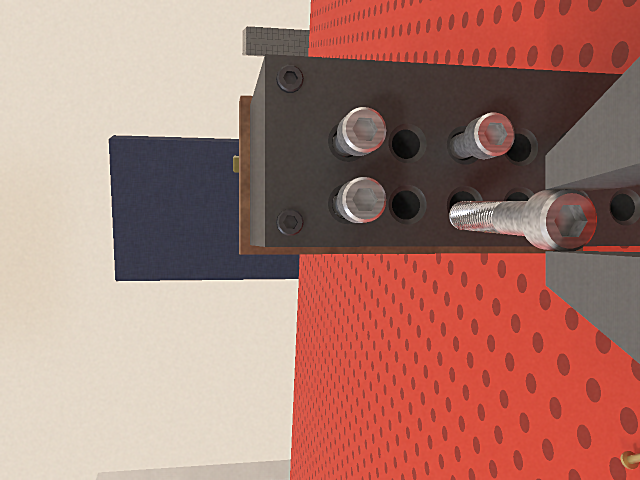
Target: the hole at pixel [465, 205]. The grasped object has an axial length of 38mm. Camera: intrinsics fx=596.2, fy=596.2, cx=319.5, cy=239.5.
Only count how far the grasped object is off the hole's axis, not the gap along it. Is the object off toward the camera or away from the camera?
toward the camera
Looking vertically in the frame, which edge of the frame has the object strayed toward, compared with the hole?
The bottom edge
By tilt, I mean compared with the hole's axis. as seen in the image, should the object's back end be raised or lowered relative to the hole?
it should be raised.
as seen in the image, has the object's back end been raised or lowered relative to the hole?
it's been lowered.
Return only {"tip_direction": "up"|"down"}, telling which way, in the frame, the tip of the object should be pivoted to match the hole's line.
{"tip_direction": "down"}
